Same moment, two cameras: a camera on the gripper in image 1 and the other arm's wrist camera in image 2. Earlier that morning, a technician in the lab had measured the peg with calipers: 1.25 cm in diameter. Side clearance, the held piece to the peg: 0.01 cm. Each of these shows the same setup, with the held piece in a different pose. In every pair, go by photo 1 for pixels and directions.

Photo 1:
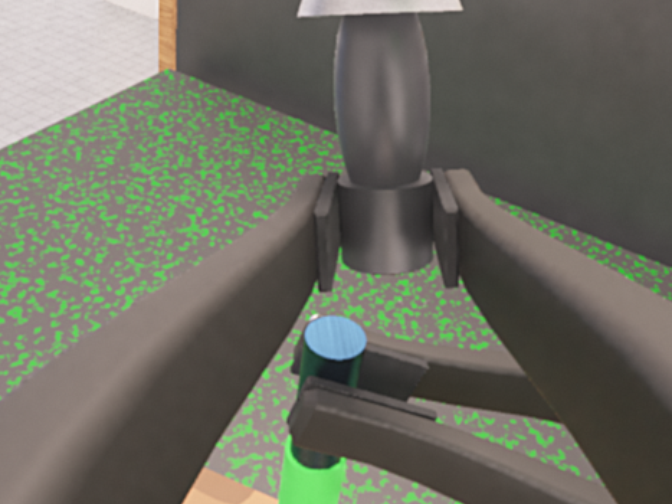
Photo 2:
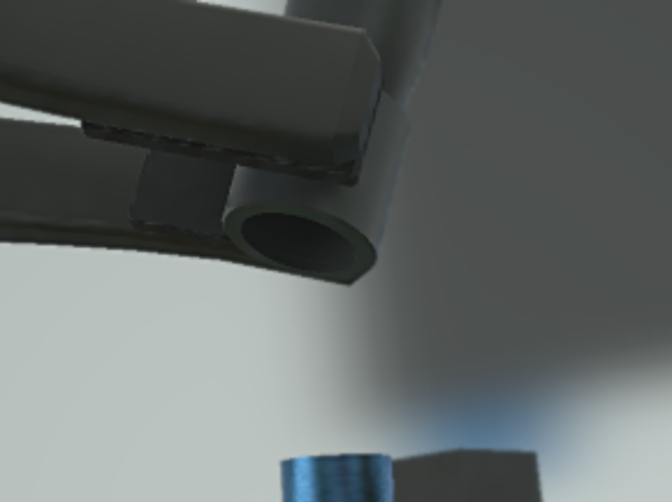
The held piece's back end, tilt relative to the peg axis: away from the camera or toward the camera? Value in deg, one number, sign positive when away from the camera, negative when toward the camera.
15
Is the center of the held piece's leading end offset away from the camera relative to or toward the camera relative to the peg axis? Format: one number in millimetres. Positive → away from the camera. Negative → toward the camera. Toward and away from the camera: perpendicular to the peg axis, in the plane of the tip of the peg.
-1.6
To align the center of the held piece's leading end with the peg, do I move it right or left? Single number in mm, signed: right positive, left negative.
-7.1
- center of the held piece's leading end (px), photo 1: [387, 259]
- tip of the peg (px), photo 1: [335, 336]
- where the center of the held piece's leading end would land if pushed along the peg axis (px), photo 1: [369, 348]

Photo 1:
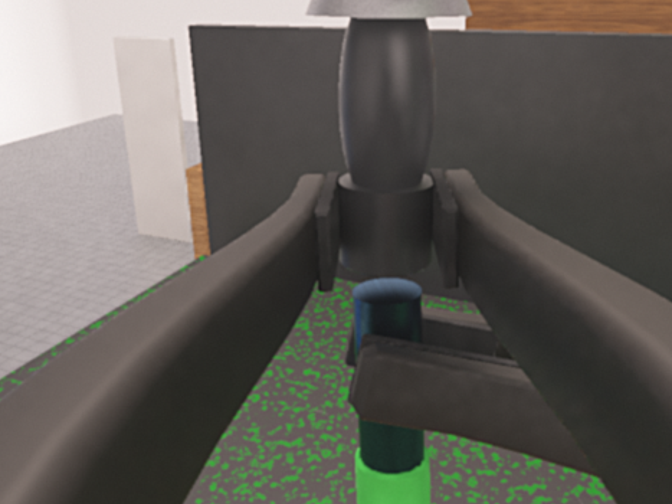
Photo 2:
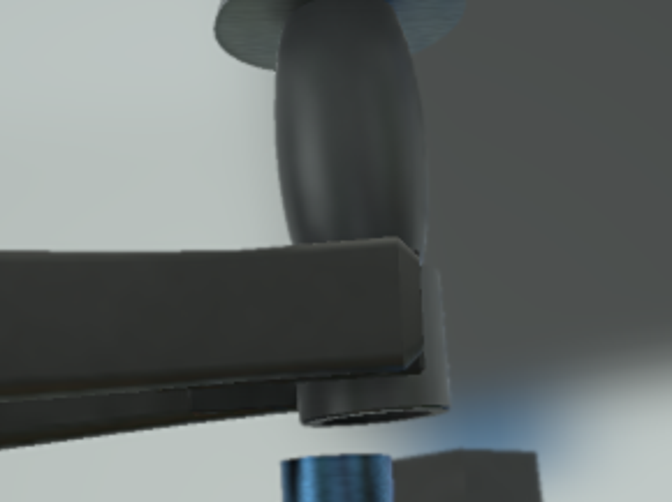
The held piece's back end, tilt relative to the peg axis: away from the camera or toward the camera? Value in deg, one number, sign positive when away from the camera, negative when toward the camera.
-2
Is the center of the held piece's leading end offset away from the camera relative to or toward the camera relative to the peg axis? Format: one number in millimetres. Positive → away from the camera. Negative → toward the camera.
4.7
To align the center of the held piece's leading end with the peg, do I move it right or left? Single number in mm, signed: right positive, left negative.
0.0
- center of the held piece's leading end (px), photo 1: [385, 259]
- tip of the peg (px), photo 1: [386, 291]
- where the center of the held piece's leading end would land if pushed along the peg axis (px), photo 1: [386, 281]

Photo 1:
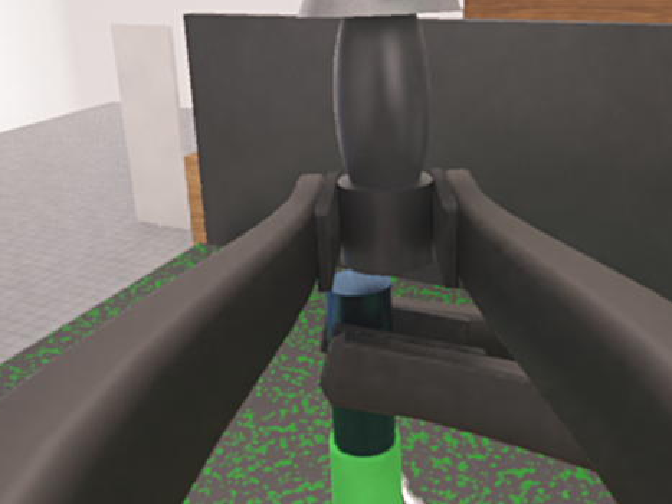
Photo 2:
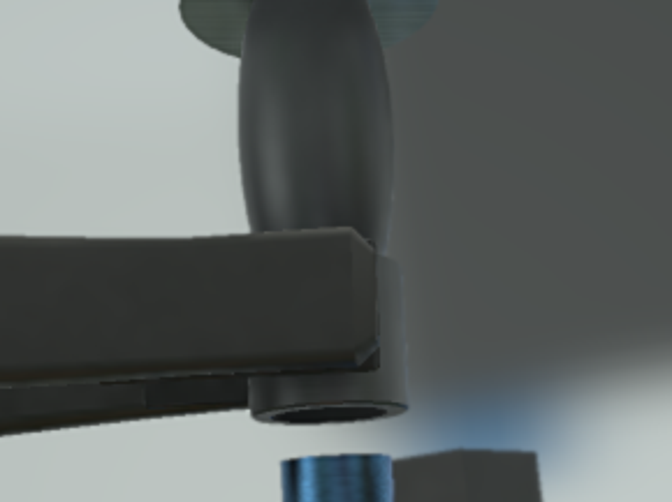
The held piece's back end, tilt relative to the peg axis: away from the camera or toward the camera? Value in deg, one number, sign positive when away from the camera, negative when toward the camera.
0
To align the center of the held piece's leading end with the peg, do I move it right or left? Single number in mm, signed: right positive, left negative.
-5.6
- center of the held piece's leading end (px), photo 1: [387, 259]
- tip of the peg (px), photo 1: [357, 281]
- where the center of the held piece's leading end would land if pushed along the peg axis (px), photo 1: [388, 280]

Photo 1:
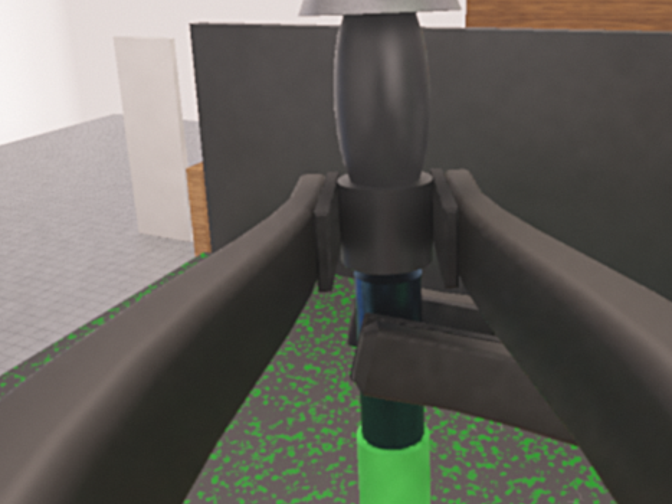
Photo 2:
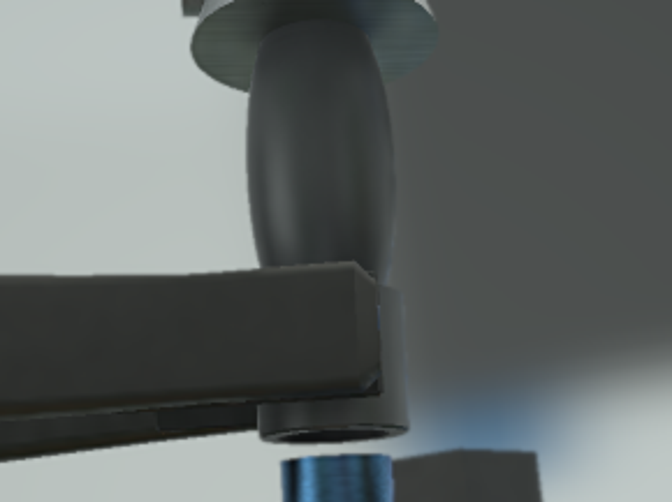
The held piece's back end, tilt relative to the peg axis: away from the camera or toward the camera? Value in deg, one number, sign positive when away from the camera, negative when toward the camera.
0
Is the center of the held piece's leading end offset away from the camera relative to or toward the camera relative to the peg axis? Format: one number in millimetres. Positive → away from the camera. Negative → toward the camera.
0.0
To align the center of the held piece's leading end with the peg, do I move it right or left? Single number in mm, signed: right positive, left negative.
0.0
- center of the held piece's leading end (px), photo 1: [387, 259]
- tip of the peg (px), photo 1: [387, 272]
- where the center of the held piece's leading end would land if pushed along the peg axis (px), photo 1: [387, 272]

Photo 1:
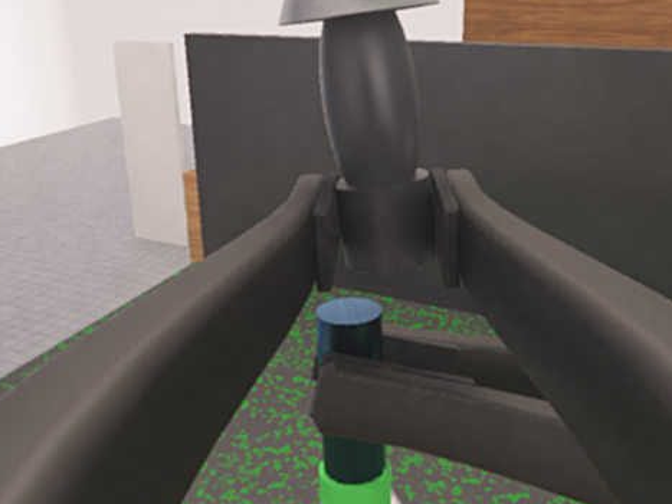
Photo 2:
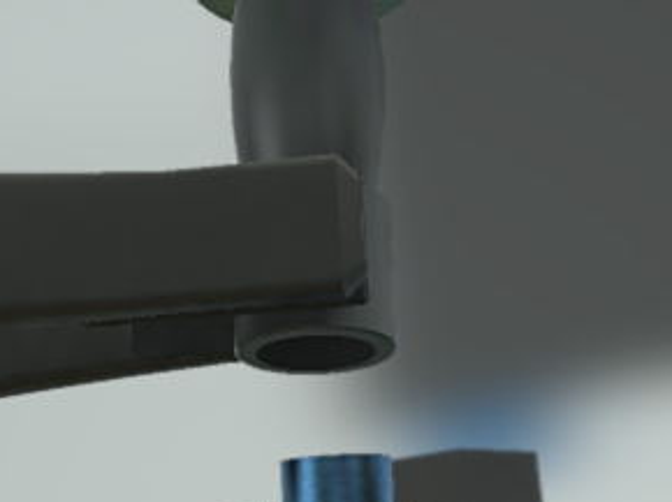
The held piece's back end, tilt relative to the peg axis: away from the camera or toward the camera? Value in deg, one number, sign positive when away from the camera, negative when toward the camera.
1
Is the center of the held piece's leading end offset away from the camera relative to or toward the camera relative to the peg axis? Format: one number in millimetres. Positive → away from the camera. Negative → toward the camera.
-1.0
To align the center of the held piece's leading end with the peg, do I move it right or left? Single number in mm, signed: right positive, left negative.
-8.2
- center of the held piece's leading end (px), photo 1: [391, 258]
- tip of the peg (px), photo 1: [348, 310]
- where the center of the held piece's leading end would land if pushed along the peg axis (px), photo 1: [392, 311]

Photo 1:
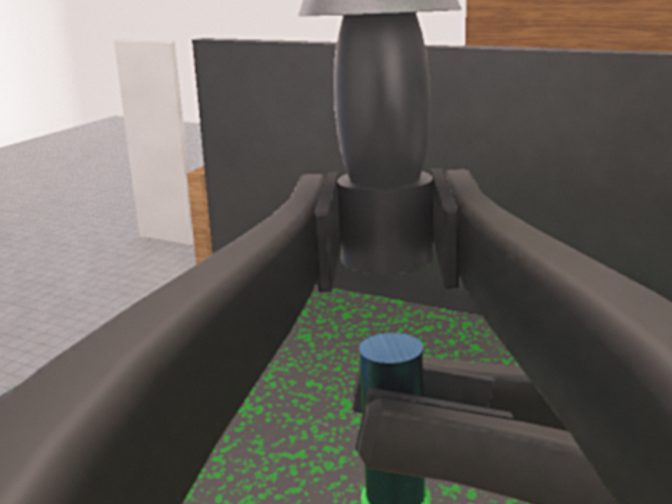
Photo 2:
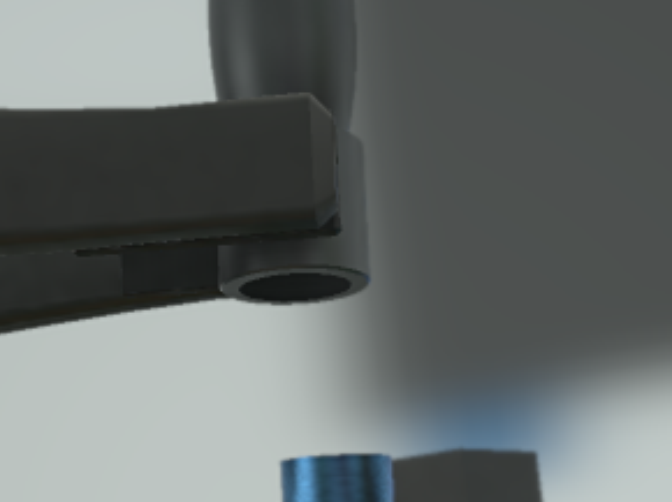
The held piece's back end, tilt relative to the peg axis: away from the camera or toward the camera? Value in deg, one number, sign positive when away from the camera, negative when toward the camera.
0
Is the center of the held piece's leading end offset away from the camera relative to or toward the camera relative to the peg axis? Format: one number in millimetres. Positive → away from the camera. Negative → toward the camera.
-3.5
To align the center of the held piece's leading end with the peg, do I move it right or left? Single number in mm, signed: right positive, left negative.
0.1
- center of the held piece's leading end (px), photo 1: [387, 259]
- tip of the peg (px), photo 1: [390, 347]
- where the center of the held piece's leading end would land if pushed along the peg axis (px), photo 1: [390, 355]
